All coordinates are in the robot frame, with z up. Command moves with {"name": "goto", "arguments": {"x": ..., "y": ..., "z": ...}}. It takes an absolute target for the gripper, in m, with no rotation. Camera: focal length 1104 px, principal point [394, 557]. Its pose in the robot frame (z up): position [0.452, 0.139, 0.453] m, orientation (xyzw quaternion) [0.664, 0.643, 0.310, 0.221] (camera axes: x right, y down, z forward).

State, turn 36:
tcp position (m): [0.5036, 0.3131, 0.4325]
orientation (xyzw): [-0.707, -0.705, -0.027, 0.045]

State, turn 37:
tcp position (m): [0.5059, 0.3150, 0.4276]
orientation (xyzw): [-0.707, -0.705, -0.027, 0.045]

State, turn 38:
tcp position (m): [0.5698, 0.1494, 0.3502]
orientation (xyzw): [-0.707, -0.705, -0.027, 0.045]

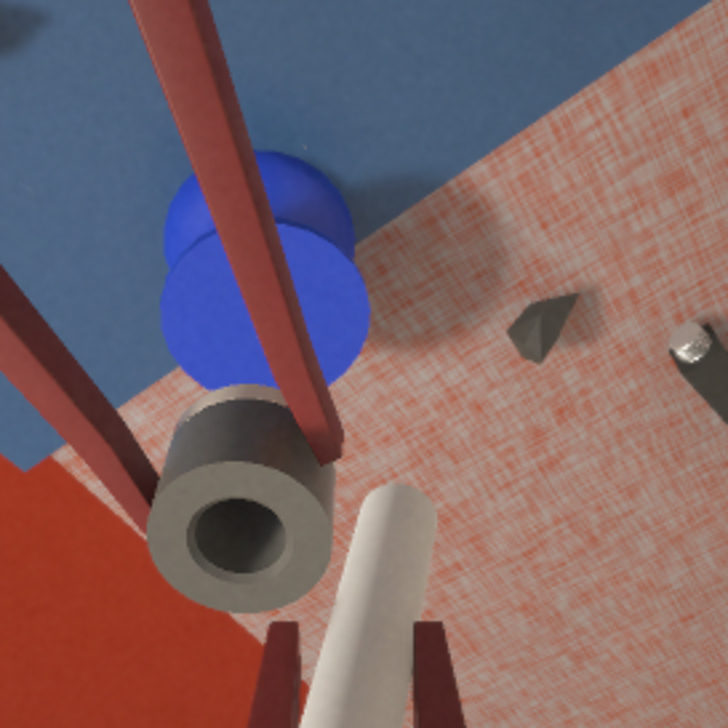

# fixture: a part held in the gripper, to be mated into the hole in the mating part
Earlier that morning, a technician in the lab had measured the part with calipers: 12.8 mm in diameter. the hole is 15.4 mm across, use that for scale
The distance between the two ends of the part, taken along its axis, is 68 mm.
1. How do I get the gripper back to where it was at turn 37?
{"name": "goto", "arguments": {"x": 0.5059, "y": 0.3150, "z": 0.4276}}

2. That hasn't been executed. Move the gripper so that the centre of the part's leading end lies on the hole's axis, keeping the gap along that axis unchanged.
{"name": "goto", "arguments": {"x": 0.5754, "y": 0.1230, "z": 0.3481}}

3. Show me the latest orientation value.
[-0.707, -0.705, -0.027, 0.045]
